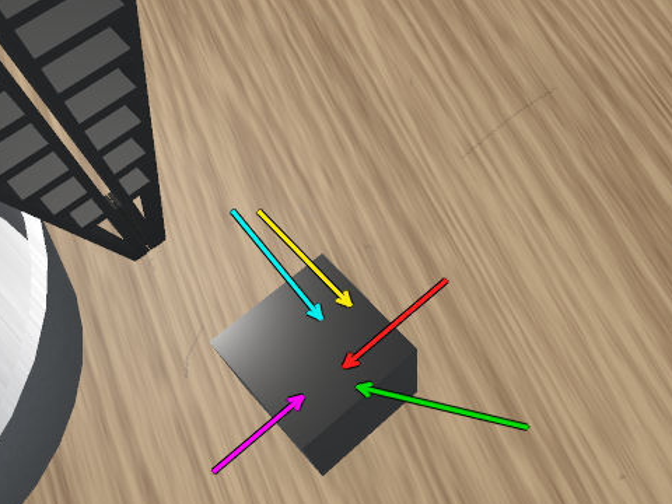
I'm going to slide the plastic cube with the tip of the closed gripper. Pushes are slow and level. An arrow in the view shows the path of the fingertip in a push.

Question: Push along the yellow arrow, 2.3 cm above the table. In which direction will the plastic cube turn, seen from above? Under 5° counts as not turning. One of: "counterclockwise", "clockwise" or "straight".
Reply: clockwise
